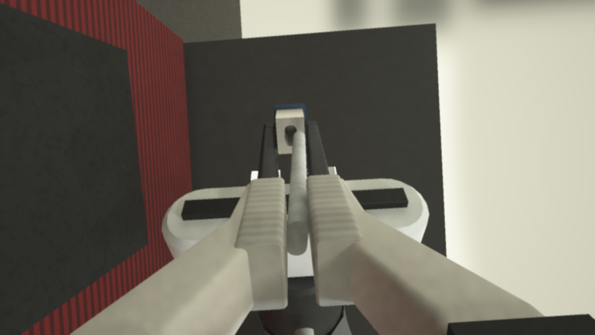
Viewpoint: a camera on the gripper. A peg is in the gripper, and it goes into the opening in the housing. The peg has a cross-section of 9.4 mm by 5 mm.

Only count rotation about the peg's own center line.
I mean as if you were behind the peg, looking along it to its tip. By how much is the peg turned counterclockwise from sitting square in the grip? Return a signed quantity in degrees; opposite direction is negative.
-7
